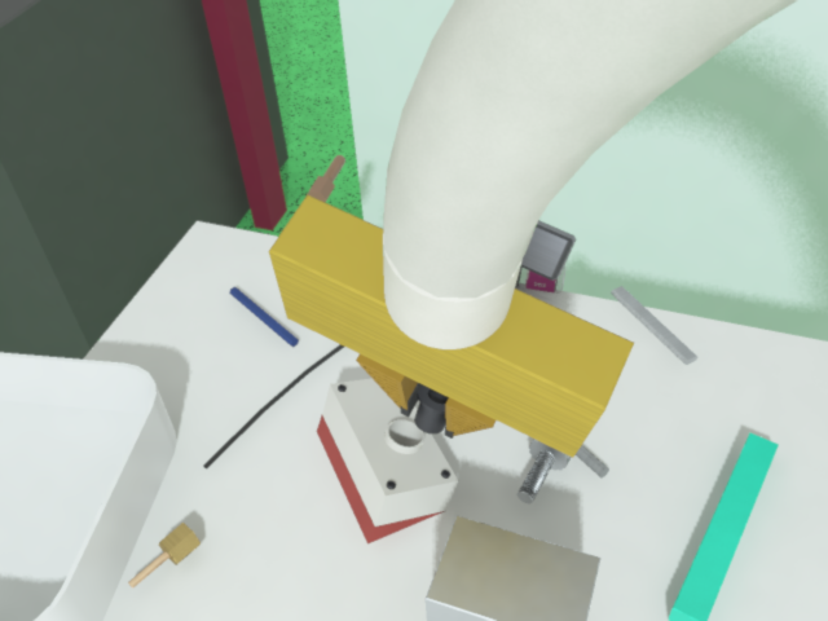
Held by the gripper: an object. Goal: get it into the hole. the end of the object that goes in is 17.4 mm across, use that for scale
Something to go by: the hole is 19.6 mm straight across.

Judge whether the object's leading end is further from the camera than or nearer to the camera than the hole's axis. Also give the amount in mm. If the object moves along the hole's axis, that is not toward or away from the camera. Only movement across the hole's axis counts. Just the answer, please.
nearer, 1.3 mm
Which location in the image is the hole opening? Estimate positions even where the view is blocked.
x=405, y=433
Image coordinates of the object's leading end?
x=429, y=422
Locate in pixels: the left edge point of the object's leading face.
x=414, y=417
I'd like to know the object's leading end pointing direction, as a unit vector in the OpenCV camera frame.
[-0.24, 0.77, 0.59]
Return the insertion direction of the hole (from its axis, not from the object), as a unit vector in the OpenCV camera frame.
[-0.24, 0.77, 0.59]
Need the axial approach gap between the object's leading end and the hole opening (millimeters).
15.2 mm
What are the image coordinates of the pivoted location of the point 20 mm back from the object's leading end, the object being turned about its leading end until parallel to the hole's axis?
x=438, y=396
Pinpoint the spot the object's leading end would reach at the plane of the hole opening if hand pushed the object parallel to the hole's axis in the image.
x=422, y=441
